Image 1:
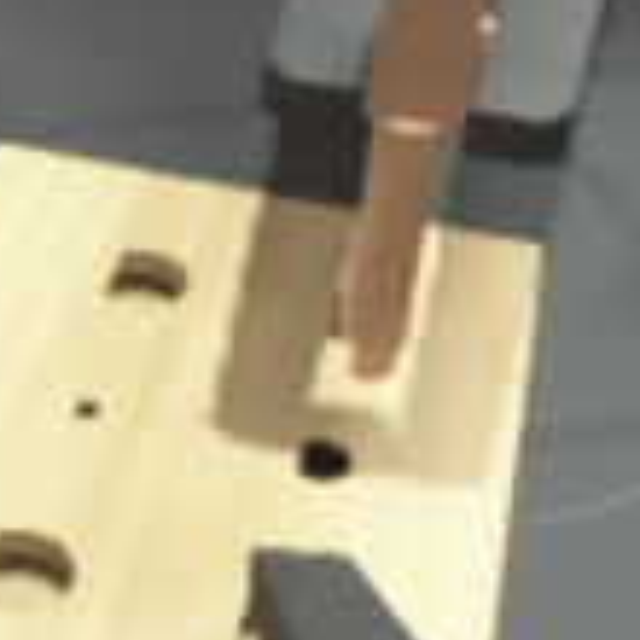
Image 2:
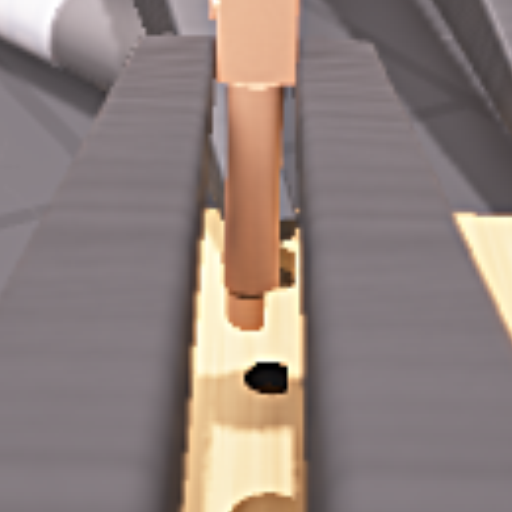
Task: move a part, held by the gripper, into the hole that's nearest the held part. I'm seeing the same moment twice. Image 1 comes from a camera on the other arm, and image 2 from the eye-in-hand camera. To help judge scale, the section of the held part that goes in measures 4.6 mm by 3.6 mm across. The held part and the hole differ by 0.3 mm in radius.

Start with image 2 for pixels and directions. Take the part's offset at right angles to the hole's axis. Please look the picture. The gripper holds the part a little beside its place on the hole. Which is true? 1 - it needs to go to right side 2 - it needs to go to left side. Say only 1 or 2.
1
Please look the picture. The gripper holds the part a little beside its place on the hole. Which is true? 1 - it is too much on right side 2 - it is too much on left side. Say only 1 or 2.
2
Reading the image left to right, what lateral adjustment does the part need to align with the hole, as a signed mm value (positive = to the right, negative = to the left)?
+2.2 mm
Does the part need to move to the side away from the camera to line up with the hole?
Yes
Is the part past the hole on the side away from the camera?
No
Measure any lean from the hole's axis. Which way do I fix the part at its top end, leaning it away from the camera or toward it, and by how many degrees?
Toward the camera, 2°
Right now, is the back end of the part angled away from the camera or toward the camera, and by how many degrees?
Away from the camera, 2 degrees
